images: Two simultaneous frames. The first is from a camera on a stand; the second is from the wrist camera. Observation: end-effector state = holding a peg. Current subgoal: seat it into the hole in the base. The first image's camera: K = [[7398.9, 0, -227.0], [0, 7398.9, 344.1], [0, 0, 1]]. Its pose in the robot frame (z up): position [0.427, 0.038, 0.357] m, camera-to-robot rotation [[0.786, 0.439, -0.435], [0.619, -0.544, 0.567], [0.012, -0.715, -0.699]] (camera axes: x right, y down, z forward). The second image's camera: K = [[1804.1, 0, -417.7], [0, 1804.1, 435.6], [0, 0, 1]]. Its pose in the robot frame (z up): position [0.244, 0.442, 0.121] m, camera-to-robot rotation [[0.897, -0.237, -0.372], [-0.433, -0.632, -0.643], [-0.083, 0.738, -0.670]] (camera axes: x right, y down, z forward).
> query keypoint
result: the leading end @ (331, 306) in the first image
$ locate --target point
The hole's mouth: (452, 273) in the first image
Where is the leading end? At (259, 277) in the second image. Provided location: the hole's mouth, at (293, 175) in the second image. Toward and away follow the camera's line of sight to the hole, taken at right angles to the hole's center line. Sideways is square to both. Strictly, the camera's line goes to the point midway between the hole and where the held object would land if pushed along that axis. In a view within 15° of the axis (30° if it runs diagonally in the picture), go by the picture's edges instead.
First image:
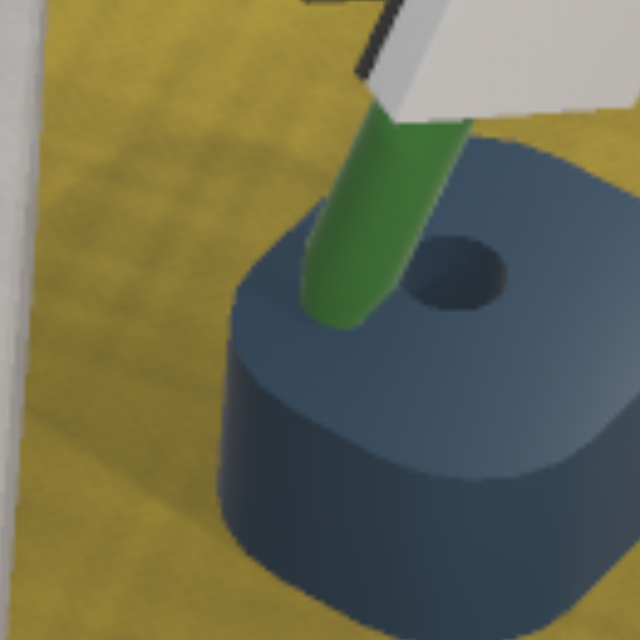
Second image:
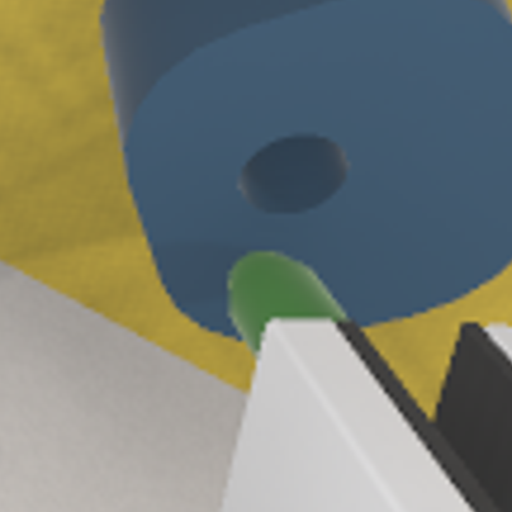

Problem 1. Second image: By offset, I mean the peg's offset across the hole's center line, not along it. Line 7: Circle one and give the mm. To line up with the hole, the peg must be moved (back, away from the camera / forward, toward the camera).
Forward, toward the camera, 8.4 mm

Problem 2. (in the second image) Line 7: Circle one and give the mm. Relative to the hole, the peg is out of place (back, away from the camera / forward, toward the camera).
Back, away from the camera, 8.4 mm

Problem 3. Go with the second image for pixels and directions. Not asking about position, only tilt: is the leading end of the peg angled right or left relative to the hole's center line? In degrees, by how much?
10° left

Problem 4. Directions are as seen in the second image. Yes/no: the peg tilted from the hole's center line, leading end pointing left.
Yes

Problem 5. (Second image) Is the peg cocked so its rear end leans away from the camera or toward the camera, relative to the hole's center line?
Toward

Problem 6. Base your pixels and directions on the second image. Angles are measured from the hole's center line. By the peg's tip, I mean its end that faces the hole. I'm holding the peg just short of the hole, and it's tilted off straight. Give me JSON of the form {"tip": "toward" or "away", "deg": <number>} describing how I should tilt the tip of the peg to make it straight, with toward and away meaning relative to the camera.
{"tip": "toward", "deg": 14}
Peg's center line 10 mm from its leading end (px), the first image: (384, 193)
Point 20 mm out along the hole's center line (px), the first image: (476, 50)
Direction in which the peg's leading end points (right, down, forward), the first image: [-0.30, 0.73, 0.61]
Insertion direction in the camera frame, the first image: [-0.01, 0.71, 0.70]
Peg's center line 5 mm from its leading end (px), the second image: (279, 307)
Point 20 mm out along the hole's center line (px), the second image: (349, 374)
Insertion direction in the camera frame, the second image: [0.08, -0.74, 0.67]
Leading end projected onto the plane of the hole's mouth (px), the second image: (257, 270)
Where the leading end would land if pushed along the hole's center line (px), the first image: (330, 314)
